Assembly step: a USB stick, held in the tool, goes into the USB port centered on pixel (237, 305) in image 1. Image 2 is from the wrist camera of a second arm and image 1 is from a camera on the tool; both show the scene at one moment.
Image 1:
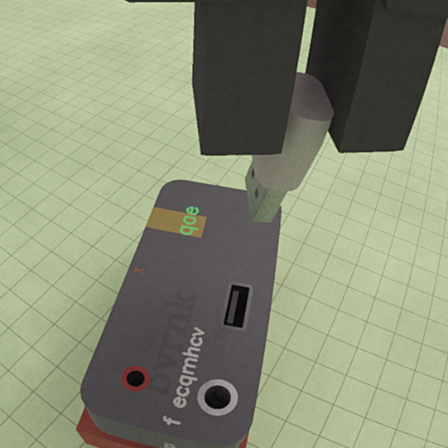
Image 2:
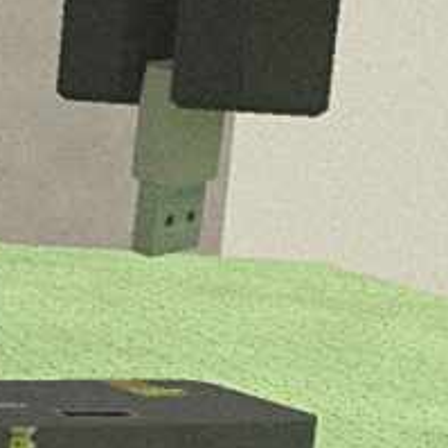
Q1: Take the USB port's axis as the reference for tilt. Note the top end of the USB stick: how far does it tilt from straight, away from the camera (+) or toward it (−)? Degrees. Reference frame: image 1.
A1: -5.2°

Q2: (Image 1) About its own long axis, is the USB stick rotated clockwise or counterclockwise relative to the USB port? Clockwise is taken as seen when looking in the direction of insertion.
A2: Counterclockwise

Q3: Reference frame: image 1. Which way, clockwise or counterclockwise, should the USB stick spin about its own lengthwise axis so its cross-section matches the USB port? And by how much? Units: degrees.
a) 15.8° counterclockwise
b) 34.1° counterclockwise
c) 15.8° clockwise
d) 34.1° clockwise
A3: c

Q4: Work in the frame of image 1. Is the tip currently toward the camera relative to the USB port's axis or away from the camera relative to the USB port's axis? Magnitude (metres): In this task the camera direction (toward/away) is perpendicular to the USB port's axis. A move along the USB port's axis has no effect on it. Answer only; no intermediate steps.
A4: Away, 0.011 m

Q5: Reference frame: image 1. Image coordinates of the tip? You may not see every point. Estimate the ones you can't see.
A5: x=257, y=200

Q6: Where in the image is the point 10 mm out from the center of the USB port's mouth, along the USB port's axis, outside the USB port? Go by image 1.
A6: x=242, y=283

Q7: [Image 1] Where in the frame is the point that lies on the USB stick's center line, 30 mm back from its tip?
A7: x=305, y=95

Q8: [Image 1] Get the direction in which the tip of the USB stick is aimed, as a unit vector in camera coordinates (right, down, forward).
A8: [-0.14, 0.71, 0.69]

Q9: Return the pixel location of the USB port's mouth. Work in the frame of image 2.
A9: x=95, y=414

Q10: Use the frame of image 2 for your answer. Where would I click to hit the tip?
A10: x=164, y=249

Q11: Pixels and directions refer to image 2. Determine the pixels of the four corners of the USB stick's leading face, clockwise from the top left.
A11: x=130, y=251, x=177, y=240, x=199, y=247, x=151, y=258

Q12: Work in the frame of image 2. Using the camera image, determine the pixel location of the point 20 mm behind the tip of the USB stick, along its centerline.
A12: x=179, y=128

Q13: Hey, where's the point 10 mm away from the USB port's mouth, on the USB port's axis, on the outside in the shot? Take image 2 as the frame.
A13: x=100, y=353

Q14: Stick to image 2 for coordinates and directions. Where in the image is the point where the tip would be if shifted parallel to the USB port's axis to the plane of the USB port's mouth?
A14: x=148, y=412

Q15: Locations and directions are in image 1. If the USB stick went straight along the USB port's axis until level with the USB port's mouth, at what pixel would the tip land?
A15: x=242, y=271

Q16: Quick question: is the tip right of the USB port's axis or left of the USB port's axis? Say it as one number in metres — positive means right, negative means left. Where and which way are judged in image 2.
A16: 0.009

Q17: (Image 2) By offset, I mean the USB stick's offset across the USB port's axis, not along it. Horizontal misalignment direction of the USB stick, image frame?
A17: right

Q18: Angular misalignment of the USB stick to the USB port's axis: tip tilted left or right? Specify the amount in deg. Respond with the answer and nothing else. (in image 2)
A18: Left, 1.2°
